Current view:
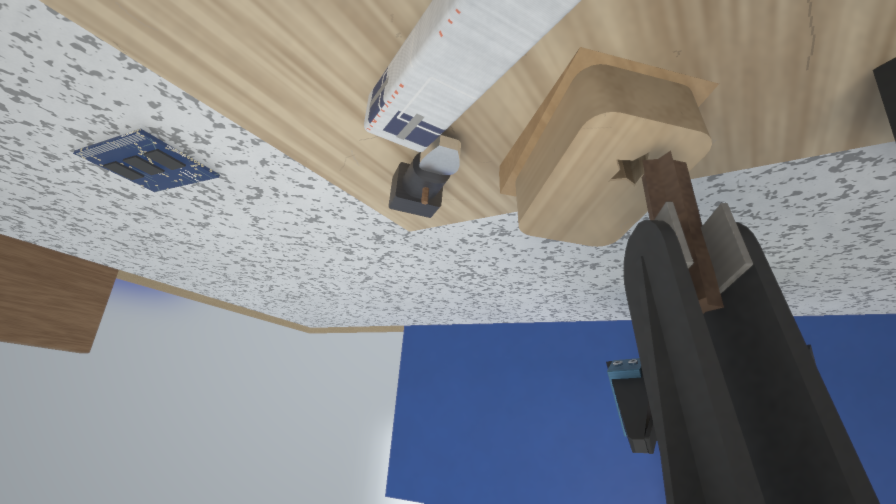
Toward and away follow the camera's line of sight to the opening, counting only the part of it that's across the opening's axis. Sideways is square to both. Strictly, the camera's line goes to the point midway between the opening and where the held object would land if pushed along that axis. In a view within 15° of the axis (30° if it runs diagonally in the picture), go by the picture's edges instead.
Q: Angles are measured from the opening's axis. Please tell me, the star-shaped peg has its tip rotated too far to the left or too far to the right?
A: Too far to the right.
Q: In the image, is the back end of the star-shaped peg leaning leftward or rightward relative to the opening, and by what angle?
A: Leftward, 3.2°
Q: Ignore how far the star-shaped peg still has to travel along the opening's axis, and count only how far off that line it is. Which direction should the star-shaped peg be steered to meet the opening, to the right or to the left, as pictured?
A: It should be steered to the left.
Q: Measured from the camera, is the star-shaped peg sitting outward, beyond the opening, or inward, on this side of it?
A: Inward
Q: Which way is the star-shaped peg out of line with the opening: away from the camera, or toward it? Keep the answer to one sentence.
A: It is out of line toward the camera.
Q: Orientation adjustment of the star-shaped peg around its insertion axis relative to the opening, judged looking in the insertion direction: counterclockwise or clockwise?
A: clockwise
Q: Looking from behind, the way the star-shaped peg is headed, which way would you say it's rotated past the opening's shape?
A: Counterclockwise.
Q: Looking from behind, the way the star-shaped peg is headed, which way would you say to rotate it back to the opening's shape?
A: Clockwise.
